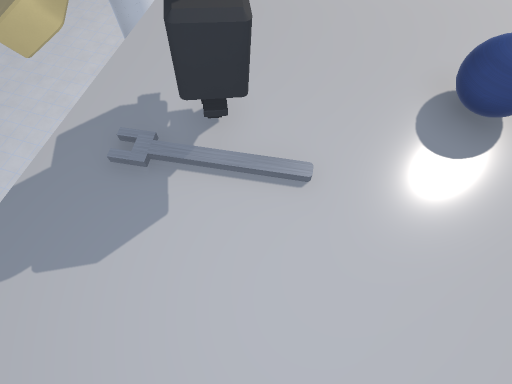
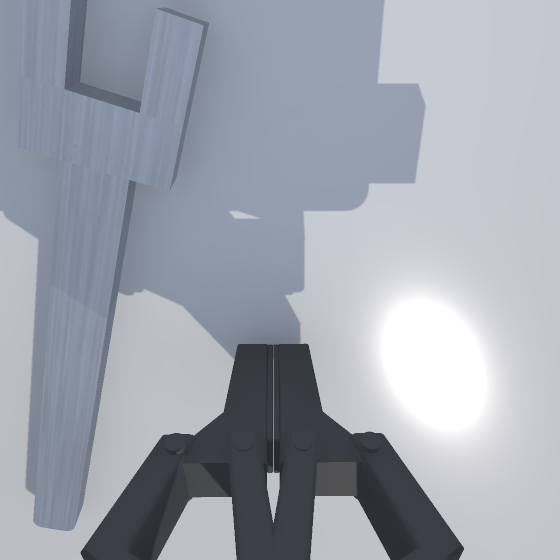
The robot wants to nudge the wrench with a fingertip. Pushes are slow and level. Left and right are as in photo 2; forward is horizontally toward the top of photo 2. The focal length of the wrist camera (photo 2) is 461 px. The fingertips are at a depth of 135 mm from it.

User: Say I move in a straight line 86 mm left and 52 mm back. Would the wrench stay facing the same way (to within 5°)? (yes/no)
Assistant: no

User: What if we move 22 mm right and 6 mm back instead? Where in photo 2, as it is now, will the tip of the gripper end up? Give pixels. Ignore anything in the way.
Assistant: [346, 376]

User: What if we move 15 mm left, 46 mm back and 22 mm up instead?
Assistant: [224, 523]

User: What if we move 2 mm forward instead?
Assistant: [272, 355]

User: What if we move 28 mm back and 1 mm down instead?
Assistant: [273, 423]
